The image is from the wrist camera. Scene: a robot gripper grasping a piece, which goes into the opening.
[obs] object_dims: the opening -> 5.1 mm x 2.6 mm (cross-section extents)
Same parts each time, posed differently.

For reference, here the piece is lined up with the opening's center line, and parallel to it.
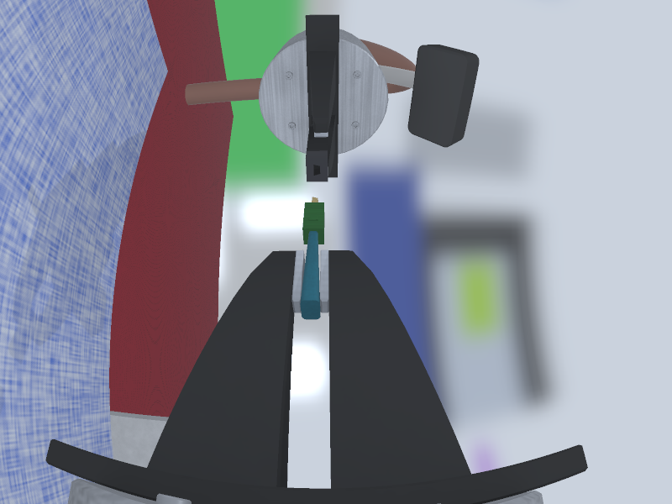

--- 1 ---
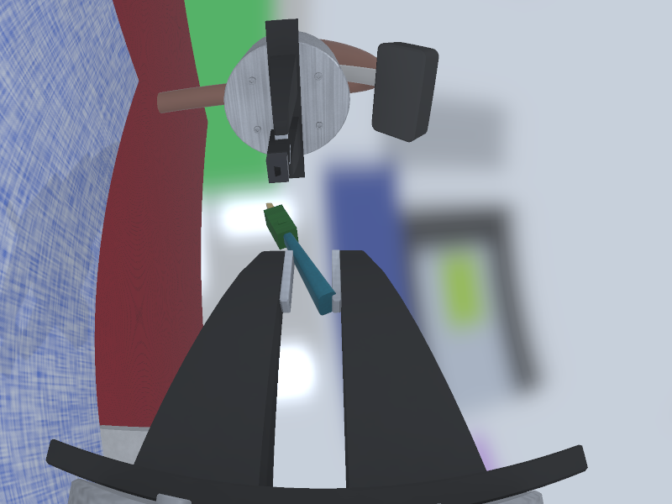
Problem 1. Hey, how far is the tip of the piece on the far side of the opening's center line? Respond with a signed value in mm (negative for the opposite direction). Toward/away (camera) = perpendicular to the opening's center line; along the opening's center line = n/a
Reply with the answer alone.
-2.0
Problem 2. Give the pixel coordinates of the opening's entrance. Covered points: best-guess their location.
(277, 171)
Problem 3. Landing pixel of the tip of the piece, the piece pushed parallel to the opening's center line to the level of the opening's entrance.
(273, 166)

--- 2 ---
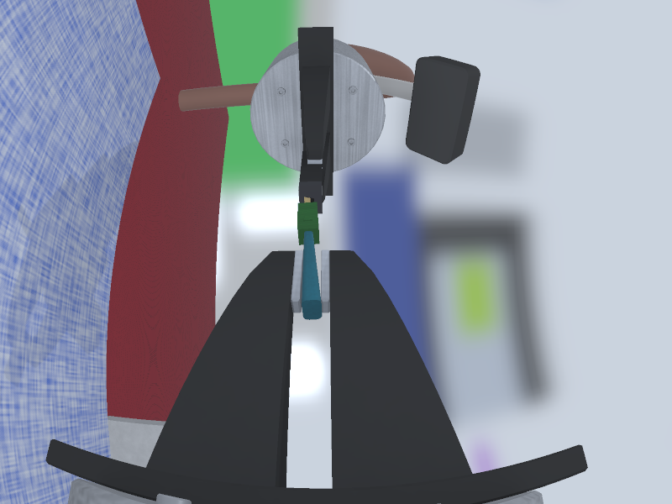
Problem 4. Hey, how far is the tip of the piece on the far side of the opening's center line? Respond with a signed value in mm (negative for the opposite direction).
-6.0
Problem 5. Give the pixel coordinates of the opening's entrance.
(310, 202)
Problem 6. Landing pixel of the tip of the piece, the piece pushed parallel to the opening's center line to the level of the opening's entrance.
(308, 189)

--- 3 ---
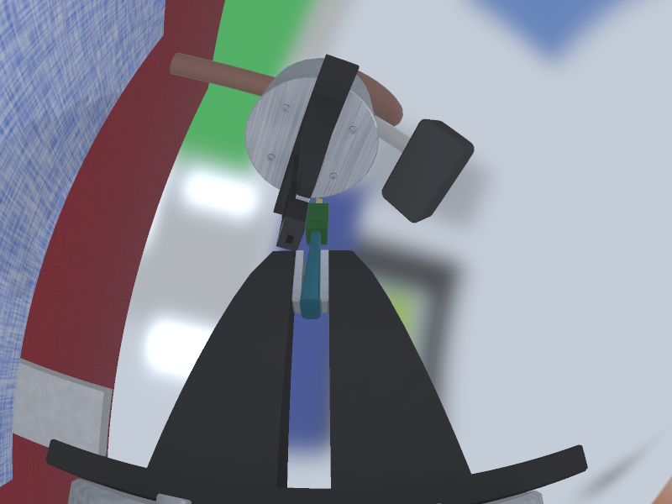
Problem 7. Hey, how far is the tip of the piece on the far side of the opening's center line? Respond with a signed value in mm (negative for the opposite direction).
-19.9
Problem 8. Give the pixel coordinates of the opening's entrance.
(289, 239)
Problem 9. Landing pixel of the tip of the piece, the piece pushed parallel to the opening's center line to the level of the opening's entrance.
(319, 200)

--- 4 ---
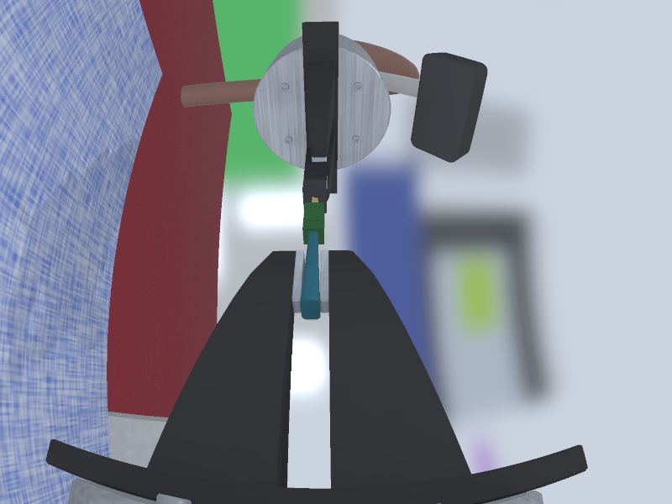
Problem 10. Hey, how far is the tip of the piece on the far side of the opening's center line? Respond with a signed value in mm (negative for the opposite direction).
-3.8
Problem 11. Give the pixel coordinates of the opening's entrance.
(314, 201)
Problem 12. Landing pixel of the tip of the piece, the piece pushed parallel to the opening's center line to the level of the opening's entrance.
(315, 193)
